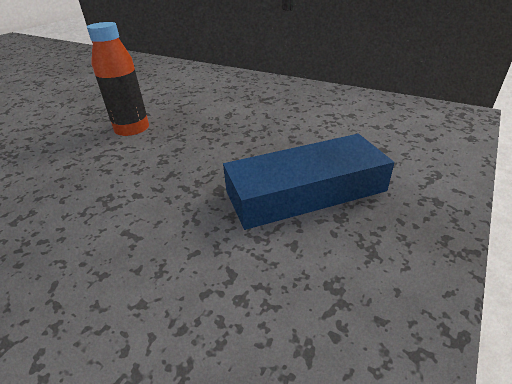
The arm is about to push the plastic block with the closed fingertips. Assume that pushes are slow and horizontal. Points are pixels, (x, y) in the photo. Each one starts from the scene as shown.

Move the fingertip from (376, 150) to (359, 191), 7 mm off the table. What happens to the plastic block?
It slides, and turns clockwise by about 20° (seen from above).

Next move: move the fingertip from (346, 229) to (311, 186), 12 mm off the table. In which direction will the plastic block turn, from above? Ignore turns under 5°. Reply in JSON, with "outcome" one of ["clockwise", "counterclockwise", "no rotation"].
{"outcome": "no rotation"}

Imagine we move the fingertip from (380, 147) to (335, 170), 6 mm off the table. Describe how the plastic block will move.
It slides along with almost no turn.

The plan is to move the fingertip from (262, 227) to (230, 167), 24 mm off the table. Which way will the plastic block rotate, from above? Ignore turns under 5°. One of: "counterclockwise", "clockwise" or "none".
clockwise

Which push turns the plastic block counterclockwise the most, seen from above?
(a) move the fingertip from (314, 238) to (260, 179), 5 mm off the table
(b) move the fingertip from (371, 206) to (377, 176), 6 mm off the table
(b)
